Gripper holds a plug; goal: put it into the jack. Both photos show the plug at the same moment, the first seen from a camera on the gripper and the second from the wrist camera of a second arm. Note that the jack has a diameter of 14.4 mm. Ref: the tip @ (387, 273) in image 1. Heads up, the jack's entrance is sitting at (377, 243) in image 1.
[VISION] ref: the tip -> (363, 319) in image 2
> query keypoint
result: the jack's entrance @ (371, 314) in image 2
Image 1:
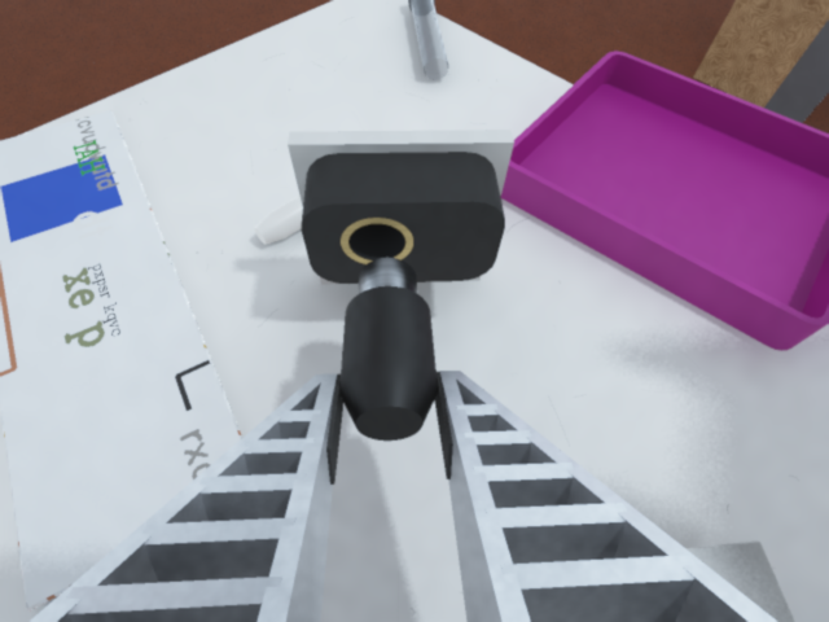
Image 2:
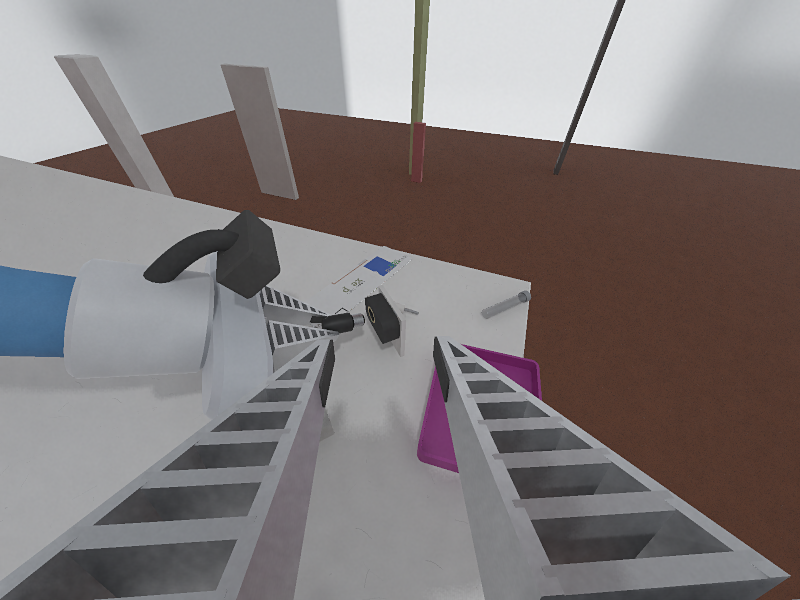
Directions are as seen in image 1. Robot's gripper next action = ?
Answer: Swing the plug's rear end 11.1° away from the camera, pivoting on its tip. Shift the plug 2 mm left. Then push it straight in.
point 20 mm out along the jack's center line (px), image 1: (377, 310)
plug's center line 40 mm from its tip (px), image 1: (389, 422)
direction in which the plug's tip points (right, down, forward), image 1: [-0.05, -0.73, 0.68]
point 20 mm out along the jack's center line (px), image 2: (352, 320)
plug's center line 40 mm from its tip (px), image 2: (323, 326)
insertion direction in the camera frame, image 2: [0.90, -0.29, 0.33]
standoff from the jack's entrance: 10 mm
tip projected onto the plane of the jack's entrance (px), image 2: (372, 316)
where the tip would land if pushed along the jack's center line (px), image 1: (386, 242)
